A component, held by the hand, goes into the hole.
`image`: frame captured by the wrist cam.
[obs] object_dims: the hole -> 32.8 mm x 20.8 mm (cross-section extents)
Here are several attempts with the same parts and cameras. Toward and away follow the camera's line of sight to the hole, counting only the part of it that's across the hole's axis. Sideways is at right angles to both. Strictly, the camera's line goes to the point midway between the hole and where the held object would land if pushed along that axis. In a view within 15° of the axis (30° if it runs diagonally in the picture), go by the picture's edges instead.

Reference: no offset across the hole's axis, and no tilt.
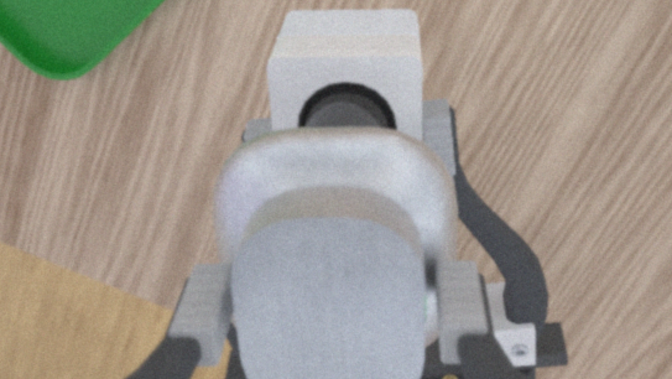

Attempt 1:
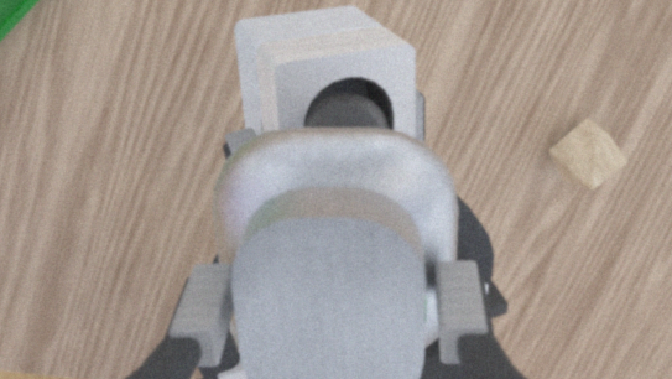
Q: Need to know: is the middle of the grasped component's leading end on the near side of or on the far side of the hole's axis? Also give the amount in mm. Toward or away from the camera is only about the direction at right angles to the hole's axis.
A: 2.6 mm to the near side

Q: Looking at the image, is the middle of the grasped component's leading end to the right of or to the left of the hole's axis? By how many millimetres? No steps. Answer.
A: 1.5 mm left

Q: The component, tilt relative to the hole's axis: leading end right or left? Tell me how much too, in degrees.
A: 19° right

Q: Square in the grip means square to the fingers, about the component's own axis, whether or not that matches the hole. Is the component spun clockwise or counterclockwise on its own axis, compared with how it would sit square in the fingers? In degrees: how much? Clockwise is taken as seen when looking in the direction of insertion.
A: 1° clockwise
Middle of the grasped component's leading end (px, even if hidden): [348, 153]
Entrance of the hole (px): [350, 146]
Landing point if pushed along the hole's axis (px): [339, 144]

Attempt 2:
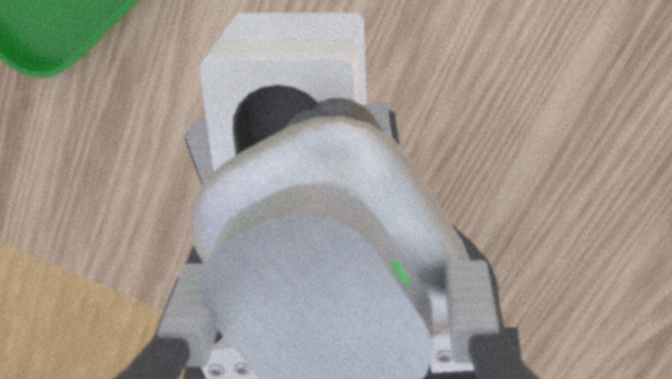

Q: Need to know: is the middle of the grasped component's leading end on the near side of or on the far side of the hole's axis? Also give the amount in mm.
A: 5.1 mm to the near side

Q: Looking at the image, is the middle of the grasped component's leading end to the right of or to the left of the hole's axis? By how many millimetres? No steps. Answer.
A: 15.5 mm right

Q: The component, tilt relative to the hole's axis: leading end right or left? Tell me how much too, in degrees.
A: 1° right

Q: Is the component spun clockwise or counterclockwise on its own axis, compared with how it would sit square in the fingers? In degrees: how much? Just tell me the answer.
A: 30° counterclockwise
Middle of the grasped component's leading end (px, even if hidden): [354, 155]
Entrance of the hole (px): [283, 155]
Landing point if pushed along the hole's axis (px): [354, 153]

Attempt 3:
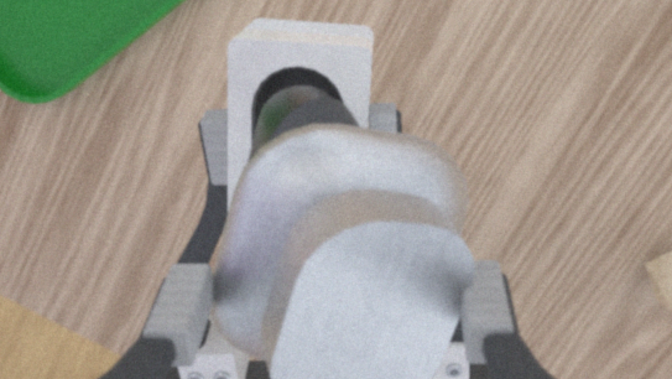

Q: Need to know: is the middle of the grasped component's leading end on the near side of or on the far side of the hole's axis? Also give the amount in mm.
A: 2.1 mm to the near side

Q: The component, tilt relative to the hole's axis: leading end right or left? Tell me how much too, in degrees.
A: 21° left

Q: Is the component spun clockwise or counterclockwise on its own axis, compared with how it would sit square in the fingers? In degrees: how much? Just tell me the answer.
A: 19° clockwise
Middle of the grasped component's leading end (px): [291, 145]
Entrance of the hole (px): [297, 137]
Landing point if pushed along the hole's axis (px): [298, 128]

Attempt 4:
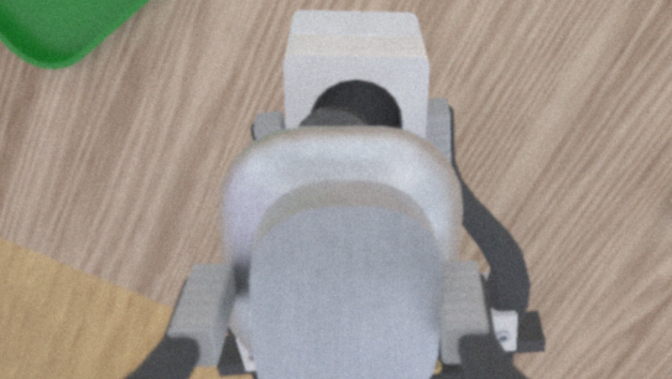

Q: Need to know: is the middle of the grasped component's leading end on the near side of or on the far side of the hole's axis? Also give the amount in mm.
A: 0.2 mm to the near side

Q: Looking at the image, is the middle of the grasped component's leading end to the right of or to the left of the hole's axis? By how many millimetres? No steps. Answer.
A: 5.1 mm left

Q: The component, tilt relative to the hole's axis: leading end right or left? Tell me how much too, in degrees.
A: 3° left

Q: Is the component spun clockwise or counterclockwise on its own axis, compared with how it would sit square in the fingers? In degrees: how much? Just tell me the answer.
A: 3° clockwise
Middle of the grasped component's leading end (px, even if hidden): [334, 167]
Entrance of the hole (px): [355, 146]
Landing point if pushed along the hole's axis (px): [334, 145]

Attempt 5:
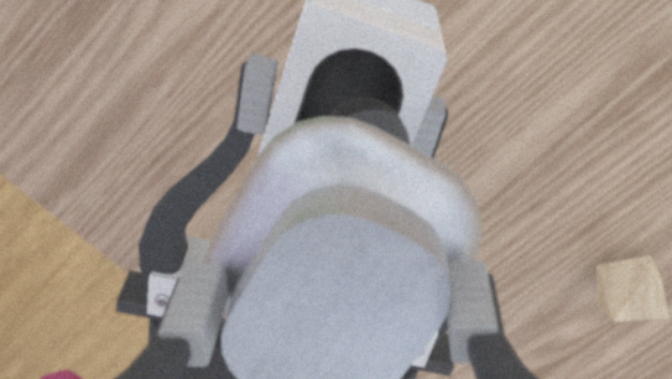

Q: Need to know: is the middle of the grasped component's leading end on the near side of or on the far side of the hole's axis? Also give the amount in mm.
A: 5.1 mm to the far side

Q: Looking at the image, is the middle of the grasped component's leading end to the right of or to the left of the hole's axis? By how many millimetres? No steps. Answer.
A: 1.5 mm right

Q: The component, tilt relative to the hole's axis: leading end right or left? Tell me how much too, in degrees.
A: 1° right

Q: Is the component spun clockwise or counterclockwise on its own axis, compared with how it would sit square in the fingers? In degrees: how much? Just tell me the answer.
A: 31° clockwise
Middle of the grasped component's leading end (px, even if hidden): [350, 153]
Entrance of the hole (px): [346, 118]
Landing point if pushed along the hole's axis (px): [351, 138]

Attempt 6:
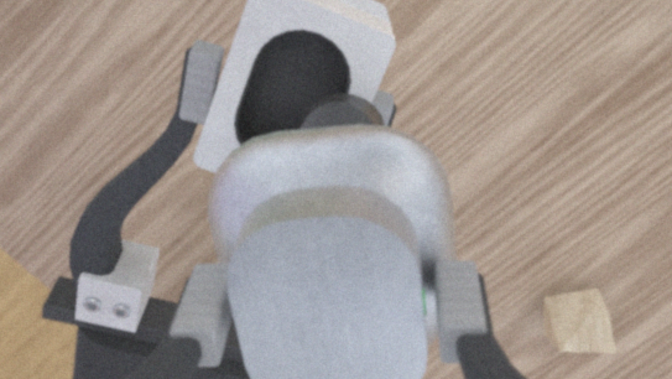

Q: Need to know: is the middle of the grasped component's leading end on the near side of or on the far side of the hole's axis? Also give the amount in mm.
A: 8.9 mm to the far side

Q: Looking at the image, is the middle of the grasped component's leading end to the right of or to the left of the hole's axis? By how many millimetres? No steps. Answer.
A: 13.4 mm right

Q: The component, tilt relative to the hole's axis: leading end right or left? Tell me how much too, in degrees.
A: 3° right

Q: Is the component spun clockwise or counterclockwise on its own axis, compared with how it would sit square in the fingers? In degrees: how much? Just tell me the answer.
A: 5° counterclockwise
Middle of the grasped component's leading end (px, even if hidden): [347, 153]
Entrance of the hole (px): [292, 103]
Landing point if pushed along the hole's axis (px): [347, 144]

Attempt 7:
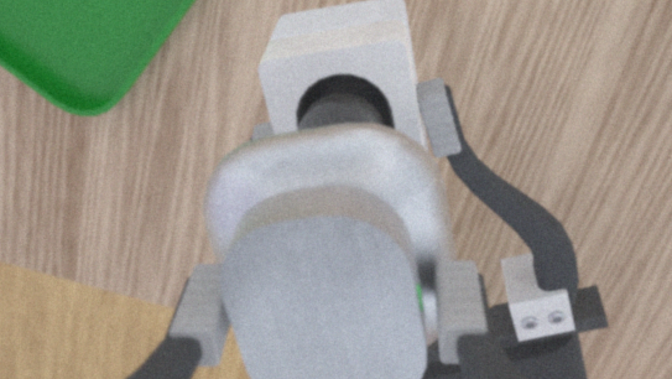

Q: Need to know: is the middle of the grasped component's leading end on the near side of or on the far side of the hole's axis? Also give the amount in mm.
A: 0.2 mm to the near side

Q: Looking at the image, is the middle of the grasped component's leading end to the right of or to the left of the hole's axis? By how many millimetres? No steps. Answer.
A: 0.1 mm right

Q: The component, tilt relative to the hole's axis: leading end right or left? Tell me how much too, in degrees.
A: 0°

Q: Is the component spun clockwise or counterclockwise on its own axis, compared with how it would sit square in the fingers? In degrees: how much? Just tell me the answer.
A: 9° counterclockwise
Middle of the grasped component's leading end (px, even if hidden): [348, 153]
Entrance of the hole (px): [349, 143]
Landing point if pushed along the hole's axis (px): [350, 142]
